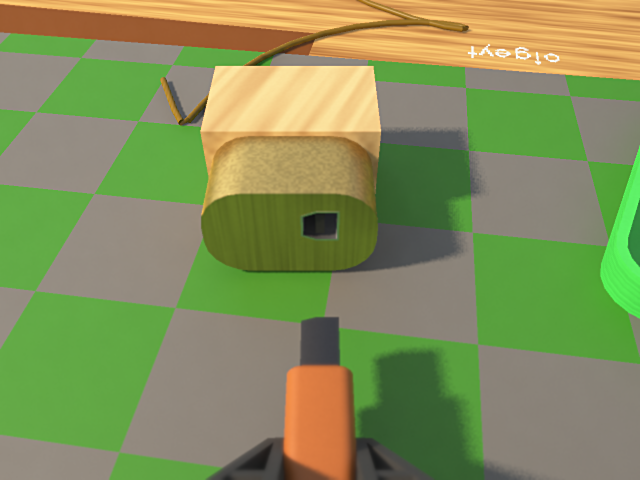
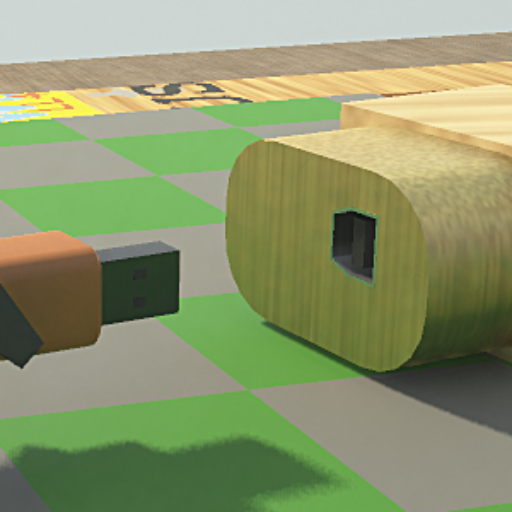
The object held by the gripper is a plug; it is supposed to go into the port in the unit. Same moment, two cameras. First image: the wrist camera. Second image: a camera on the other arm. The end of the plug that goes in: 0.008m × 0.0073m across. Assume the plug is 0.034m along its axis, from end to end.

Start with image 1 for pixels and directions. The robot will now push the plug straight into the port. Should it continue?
Yes. It's lined up and straight, so guide it straight in.
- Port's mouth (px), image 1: [319, 226]
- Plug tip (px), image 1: [319, 327]
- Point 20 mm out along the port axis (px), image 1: [319, 294]
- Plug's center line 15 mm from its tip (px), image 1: [319, 397]
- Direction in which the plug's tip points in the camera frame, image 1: [0.00, -0.73, 0.68]
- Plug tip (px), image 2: [164, 273]
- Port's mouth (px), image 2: [353, 243]
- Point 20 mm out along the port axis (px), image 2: [221, 264]
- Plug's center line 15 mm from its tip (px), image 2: [56, 290]
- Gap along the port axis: 28.3 mm
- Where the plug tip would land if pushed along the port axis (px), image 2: [353, 243]
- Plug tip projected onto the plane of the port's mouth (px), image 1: [319, 226]
